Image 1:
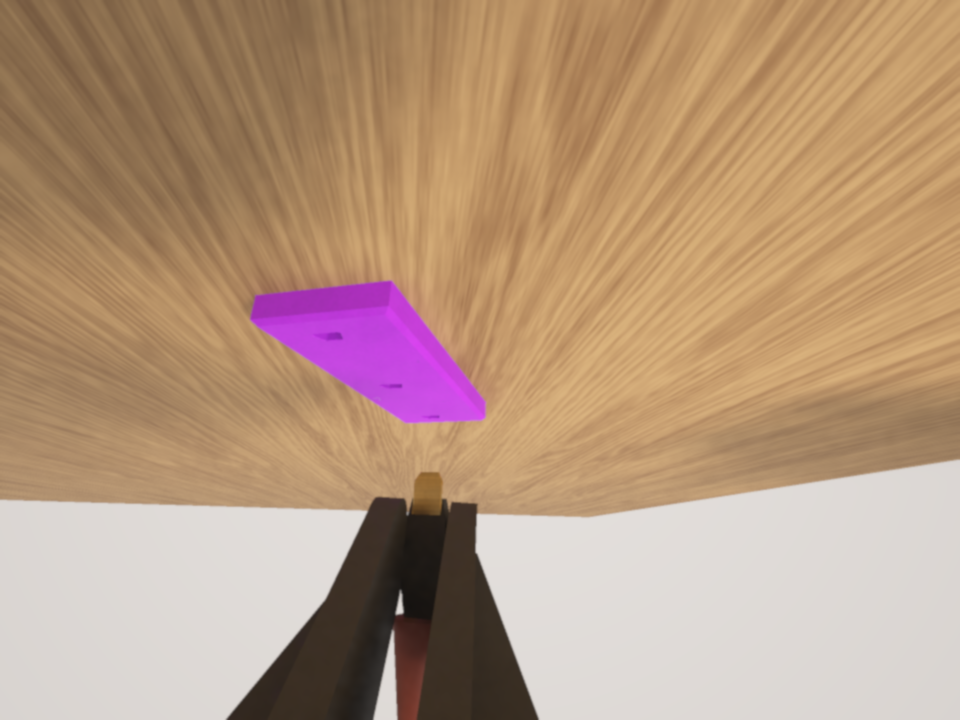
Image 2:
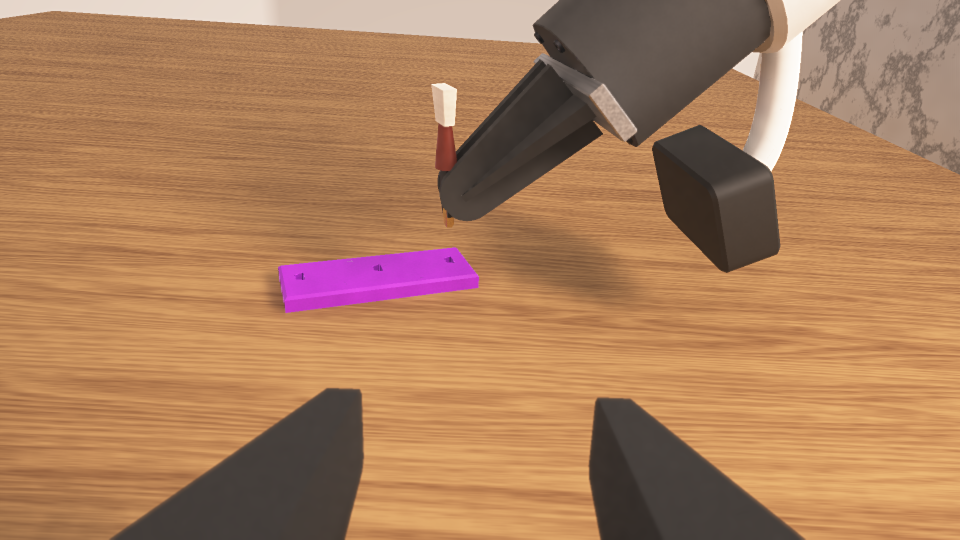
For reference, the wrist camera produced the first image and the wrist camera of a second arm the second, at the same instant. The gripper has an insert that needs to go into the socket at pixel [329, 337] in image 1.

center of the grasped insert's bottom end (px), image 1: x=431, y=472
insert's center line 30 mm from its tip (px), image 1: x=420, y=647
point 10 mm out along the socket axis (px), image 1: x=322, y=381
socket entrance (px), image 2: x=448, y=259
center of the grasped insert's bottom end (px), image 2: x=448, y=225
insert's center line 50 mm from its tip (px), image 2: x=444, y=103
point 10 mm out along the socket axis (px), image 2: x=449, y=240
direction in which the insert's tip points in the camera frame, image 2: [0.01, 0.89, 0.46]
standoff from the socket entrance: 27.4 mm
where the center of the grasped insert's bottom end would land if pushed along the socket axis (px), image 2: x=445, y=283
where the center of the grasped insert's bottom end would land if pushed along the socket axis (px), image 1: x=439, y=345

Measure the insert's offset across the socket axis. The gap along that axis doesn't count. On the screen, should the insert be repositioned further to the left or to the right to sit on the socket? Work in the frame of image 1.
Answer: It should be repositioned further to the left.

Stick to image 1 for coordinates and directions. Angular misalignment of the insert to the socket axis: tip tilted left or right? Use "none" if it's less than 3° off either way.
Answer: none

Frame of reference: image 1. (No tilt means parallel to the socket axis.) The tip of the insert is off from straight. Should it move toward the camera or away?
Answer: away

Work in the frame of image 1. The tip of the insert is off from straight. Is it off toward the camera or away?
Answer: toward

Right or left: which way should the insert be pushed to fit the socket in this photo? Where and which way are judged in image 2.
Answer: It should be pushed to the right.

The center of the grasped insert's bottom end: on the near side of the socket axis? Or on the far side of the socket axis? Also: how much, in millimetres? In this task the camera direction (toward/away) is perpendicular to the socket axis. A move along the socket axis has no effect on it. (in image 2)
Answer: near side, 23.5 mm

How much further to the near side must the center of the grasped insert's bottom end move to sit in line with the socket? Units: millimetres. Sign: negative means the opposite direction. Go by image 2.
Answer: -23.5
